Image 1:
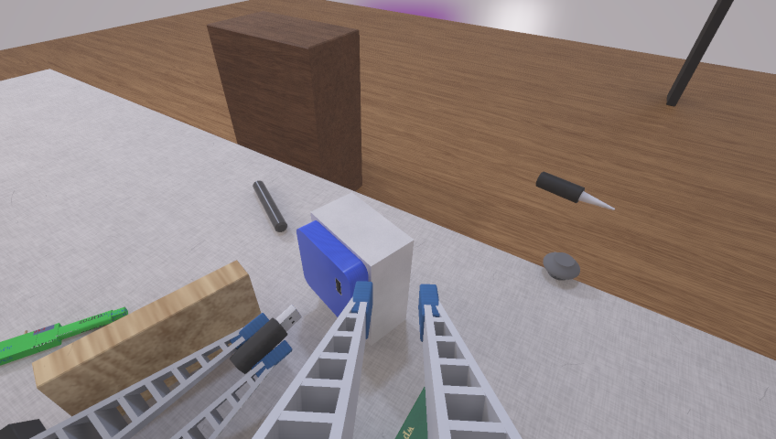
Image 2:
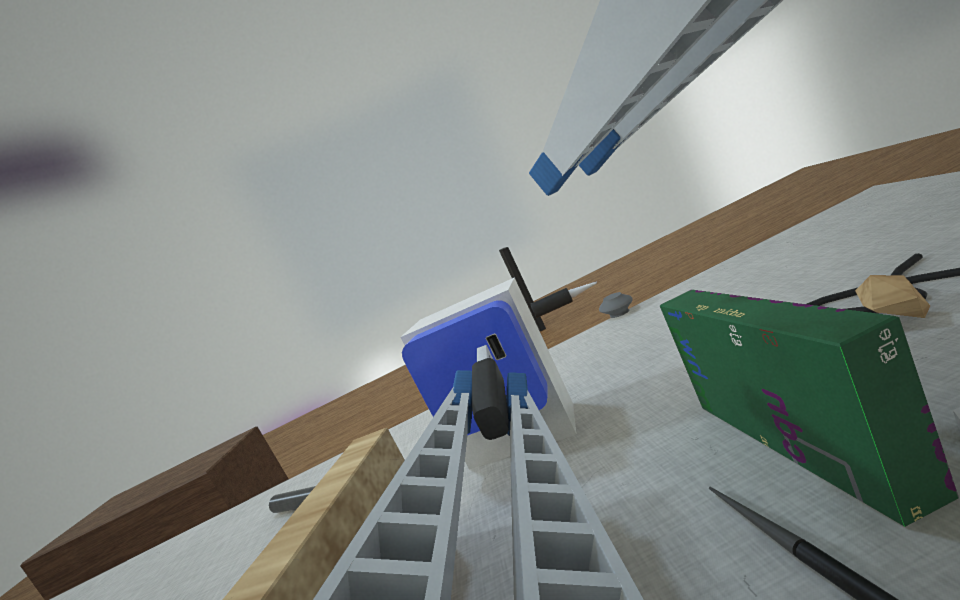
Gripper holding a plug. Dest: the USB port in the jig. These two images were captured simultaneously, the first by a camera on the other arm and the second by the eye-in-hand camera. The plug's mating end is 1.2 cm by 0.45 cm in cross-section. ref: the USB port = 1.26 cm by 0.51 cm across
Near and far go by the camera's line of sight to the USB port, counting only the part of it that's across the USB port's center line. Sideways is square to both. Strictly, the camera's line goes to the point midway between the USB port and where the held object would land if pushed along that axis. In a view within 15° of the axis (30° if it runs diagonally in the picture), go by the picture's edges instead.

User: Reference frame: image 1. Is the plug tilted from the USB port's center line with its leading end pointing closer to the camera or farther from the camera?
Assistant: Closer

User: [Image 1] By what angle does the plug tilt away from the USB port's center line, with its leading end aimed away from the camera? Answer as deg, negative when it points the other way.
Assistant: -8

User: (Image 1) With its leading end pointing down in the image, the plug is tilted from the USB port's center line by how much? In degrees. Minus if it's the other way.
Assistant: -12

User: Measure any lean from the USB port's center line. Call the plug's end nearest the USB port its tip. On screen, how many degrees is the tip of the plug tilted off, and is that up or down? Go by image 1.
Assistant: 12°, up

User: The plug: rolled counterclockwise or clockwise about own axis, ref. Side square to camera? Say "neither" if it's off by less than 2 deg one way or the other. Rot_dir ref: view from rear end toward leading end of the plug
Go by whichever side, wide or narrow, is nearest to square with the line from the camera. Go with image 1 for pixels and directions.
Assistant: Counterclockwise

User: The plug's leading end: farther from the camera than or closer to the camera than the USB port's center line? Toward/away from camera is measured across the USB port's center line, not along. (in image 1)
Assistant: Closer

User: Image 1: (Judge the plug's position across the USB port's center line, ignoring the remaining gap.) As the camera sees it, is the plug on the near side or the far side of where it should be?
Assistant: the near side

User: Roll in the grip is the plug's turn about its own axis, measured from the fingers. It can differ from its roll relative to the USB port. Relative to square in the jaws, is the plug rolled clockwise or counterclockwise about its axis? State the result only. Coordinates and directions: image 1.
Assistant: Counterclockwise
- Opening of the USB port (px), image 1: (338, 286)
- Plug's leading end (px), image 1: (297, 310)
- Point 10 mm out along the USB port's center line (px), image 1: (325, 294)
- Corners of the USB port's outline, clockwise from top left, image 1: (335, 277), (340, 282), (341, 295), (336, 290)
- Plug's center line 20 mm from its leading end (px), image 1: (269, 336)
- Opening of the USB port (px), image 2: (496, 347)
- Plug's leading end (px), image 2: (486, 357)
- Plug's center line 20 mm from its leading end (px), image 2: (488, 385)
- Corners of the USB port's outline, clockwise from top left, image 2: (485, 337), (495, 333), (506, 356), (496, 359)
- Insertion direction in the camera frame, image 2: [0.17, -0.22, 0.96]
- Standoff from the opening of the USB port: 31 mm
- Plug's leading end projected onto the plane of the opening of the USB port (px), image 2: (496, 335)
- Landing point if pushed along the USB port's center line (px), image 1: (340, 283)
